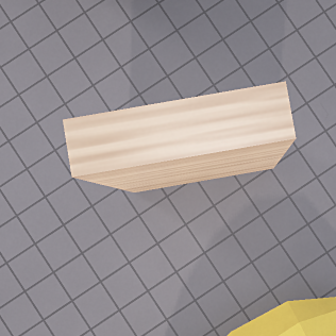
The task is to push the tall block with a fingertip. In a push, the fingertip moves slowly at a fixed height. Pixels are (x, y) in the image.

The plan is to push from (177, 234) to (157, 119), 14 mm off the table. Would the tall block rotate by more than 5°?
Yes.
